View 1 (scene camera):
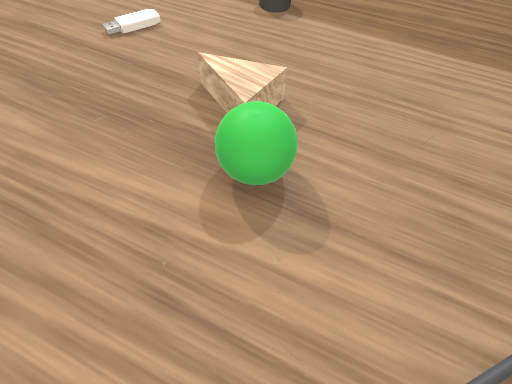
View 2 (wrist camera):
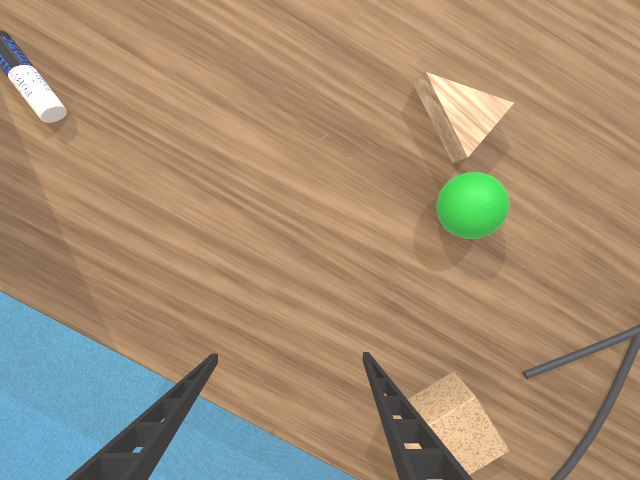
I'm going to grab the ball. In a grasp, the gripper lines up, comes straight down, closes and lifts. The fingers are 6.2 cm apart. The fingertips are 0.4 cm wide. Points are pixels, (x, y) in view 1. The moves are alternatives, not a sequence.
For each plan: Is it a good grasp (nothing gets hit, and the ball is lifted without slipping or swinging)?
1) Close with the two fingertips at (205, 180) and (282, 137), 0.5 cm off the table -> Yes.
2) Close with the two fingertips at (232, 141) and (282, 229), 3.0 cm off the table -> No.
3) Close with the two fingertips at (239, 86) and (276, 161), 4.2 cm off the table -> No.
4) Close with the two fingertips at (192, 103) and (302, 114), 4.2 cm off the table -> No.
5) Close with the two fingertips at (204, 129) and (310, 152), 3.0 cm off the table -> Yes.
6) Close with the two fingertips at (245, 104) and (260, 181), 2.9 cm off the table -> Yes.
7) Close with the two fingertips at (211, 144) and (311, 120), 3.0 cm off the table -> Yes.
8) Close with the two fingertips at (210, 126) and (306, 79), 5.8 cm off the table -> No.
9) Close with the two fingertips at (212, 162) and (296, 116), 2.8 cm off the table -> Yes.
